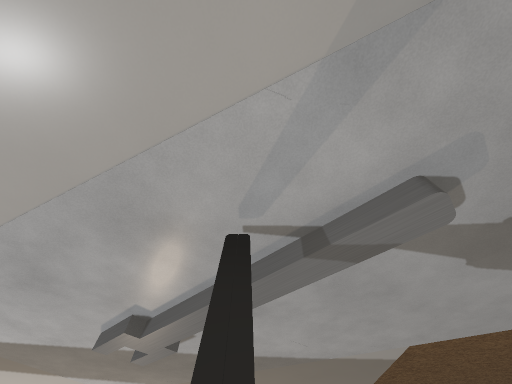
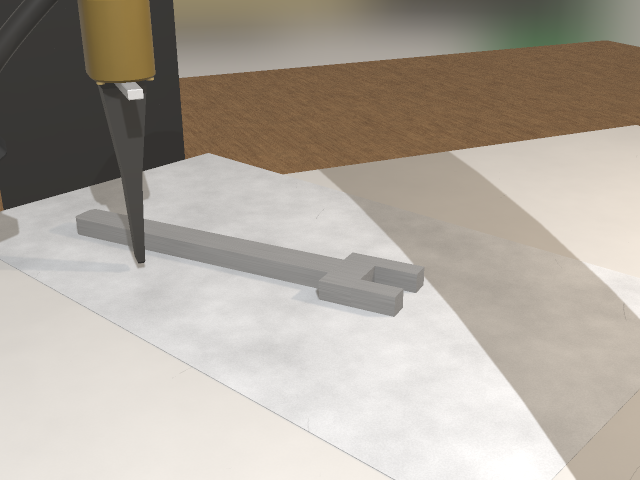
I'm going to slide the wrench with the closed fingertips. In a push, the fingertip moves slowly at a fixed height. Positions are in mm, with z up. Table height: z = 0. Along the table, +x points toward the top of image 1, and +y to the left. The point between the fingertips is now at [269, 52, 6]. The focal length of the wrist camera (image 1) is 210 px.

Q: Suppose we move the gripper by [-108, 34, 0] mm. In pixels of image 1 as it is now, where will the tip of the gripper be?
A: [203, 329]

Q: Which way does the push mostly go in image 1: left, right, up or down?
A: down

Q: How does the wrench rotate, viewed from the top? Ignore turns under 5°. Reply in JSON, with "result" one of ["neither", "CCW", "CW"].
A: {"result": "neither"}

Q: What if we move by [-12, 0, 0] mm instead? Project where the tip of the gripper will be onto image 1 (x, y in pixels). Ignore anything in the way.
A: [239, 252]
